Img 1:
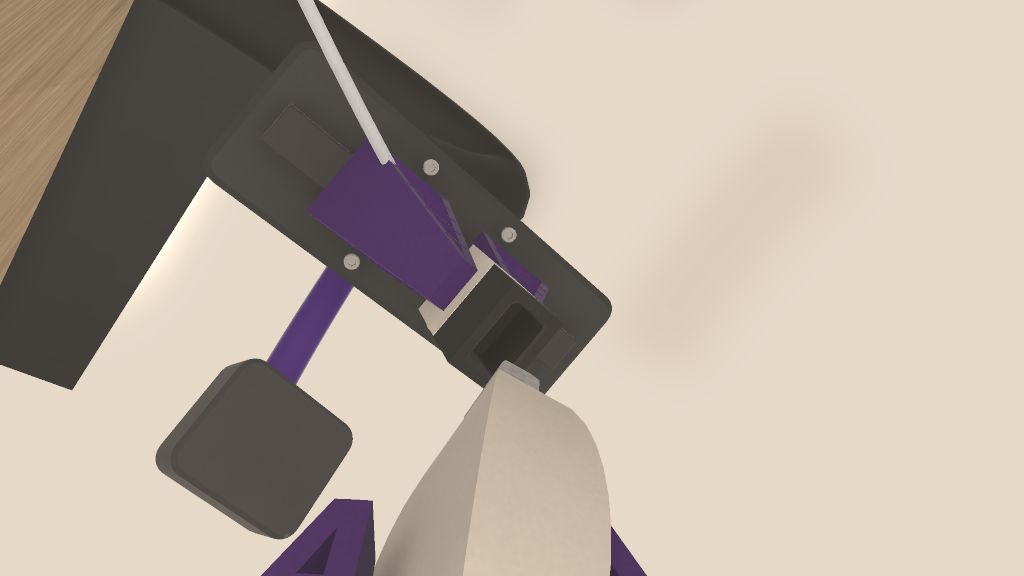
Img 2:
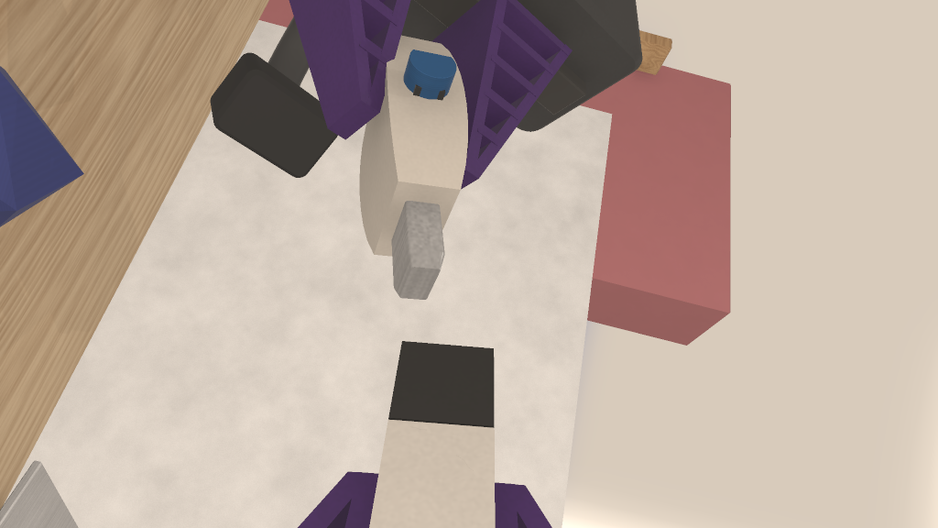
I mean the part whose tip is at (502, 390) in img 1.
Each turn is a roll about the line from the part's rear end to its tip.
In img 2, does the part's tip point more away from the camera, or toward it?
Toward
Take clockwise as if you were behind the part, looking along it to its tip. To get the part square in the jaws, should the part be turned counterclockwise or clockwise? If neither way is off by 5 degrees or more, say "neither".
Counterclockwise
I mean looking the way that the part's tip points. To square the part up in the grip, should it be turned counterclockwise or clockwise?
Counterclockwise
